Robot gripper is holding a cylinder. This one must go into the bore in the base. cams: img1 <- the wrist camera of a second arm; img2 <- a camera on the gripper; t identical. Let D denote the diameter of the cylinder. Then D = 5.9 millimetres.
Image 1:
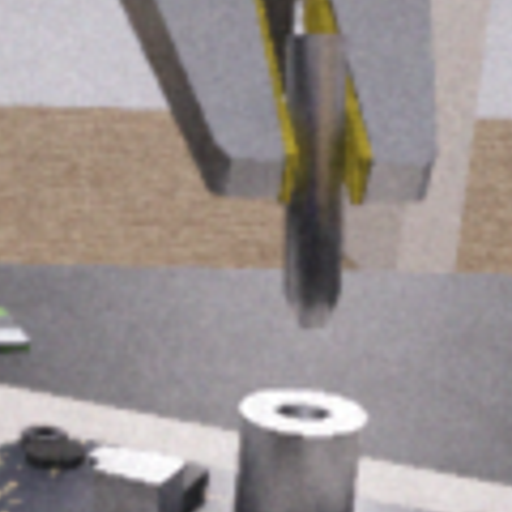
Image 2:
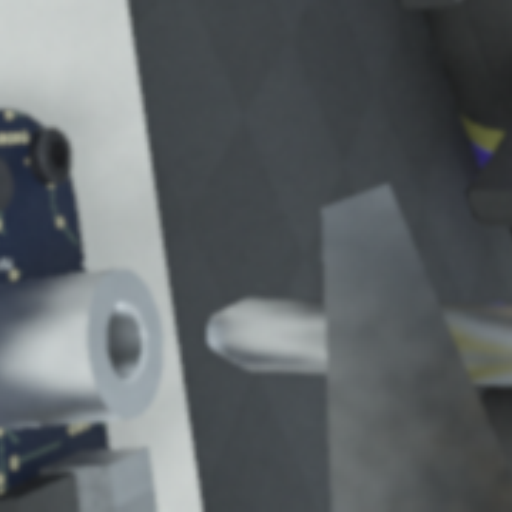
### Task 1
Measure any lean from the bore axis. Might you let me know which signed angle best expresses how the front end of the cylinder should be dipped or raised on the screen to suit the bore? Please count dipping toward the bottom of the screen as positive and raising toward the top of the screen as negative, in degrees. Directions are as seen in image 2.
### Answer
+7°
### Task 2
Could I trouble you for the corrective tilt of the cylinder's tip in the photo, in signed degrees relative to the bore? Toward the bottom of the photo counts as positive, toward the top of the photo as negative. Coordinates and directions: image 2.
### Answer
+7°
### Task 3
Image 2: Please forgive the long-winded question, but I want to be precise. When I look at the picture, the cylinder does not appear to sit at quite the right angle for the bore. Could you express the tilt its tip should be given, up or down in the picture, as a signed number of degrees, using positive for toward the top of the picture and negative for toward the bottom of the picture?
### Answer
-7°
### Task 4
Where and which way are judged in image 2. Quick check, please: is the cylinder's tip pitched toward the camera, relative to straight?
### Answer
No
